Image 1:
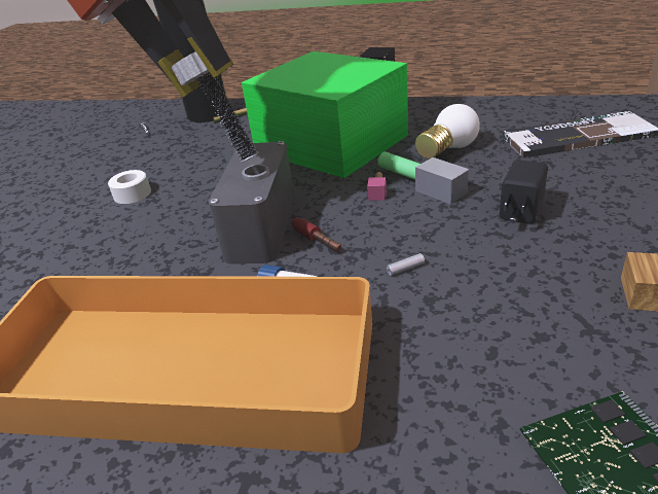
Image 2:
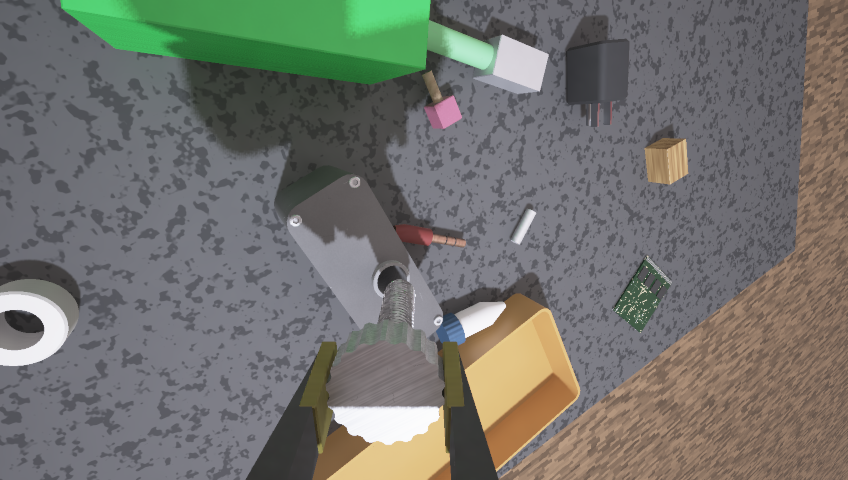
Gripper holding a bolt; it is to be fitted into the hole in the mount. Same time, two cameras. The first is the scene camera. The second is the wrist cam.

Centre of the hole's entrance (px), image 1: [255, 170]
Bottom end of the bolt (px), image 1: [250, 157]
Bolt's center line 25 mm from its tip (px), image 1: [234, 128]
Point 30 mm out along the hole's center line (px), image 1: [248, 134]
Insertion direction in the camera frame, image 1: [0.11, 0.81, 0.58]
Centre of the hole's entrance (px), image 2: [392, 280]
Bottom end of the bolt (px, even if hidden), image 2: [400, 293]
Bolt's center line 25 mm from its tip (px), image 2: [397, 314]
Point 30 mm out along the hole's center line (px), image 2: [415, 301]
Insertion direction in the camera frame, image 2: [-0.43, -0.24, 0.87]
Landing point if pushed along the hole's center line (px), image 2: [391, 285]
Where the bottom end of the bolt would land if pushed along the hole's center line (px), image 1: [252, 171]
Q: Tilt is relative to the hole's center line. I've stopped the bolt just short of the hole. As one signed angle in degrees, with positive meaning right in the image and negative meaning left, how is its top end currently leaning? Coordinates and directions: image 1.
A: -17.4°
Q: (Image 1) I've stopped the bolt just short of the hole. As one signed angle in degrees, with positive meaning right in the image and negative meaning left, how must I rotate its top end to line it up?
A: 17.4°
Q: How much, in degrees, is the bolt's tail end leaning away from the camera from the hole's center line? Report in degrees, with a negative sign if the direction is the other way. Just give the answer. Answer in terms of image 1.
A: 19.1
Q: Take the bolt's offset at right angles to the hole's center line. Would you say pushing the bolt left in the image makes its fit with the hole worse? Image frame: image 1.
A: Yes
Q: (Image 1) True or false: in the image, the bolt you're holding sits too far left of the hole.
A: True
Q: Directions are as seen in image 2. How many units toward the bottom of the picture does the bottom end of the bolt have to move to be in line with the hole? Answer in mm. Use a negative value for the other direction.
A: -2.5
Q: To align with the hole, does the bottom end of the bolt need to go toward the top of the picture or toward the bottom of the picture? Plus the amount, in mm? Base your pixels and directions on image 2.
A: 2.5 mm up
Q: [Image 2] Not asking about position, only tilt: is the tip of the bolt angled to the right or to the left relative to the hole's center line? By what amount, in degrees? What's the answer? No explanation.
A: 25.6° right
